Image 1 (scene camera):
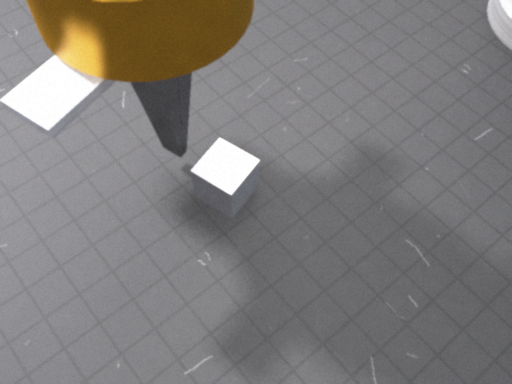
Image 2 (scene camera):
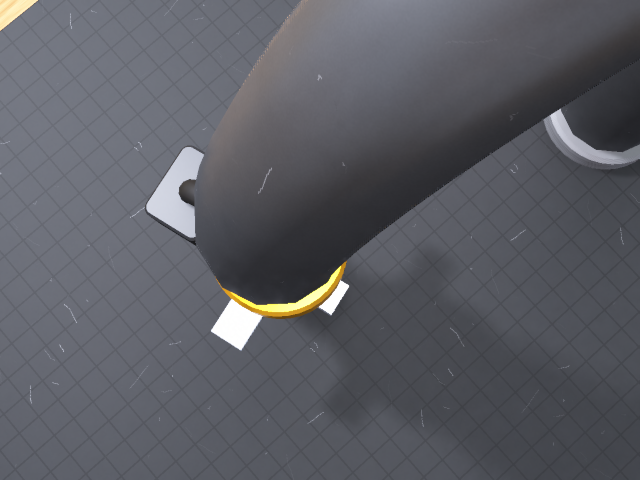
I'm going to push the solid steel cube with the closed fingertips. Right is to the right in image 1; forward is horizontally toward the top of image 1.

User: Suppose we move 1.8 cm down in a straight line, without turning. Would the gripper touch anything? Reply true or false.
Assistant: true
